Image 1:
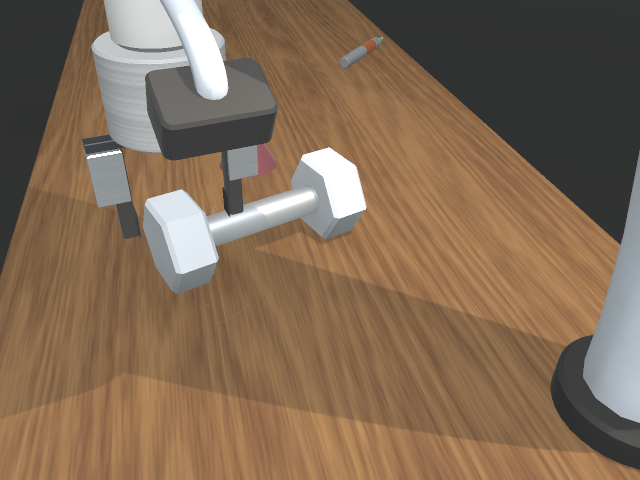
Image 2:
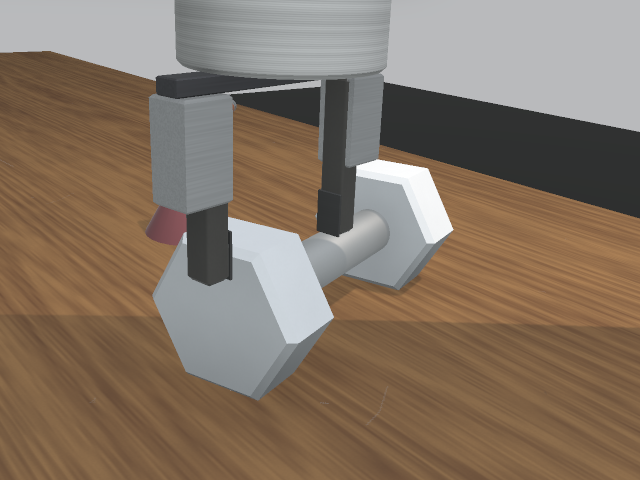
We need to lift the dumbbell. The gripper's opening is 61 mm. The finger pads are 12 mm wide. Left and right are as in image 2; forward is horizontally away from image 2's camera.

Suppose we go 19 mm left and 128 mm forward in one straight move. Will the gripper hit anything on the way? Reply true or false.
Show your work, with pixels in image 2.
Path of the gripper's tip: (278, 253) to (256, 167)
Height above the table: 60 mm to 60 mm
After 18 mm, a finger hits the dumbbell at (209, 252).
Answer: true
